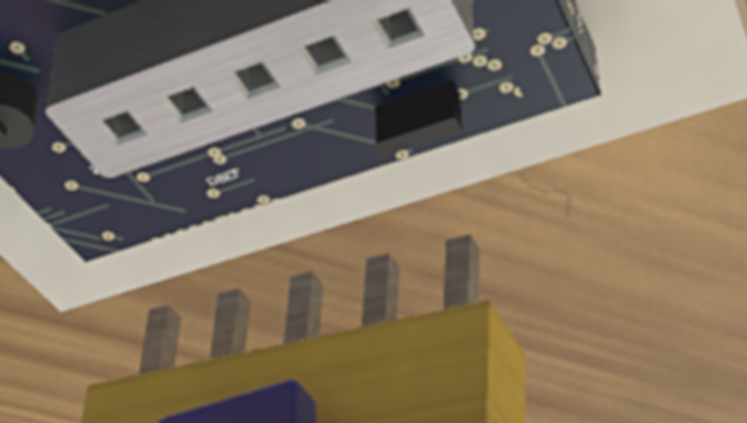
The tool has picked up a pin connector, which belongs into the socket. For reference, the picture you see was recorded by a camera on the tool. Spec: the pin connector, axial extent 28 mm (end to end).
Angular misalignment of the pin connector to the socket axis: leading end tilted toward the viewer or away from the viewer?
toward
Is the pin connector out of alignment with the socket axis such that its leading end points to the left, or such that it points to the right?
right
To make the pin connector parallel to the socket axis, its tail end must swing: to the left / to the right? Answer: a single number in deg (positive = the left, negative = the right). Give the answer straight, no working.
-3
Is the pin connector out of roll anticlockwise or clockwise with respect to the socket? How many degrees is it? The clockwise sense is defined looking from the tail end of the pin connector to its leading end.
0°
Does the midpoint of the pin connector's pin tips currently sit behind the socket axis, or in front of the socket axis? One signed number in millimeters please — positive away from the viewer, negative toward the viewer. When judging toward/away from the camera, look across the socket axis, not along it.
3.1
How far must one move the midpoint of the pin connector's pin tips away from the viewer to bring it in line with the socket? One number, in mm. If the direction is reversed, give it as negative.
-3.1
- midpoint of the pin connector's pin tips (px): (307, 280)
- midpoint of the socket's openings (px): (254, 80)
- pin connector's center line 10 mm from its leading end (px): (298, 368)
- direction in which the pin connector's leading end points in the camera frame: [0.07, -0.87, 0.48]
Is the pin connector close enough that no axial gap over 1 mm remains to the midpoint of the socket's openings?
no
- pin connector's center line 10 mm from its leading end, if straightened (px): (305, 366)
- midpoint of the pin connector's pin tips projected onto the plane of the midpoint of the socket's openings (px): (310, 105)
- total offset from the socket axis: 6.6 mm
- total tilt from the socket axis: 4°
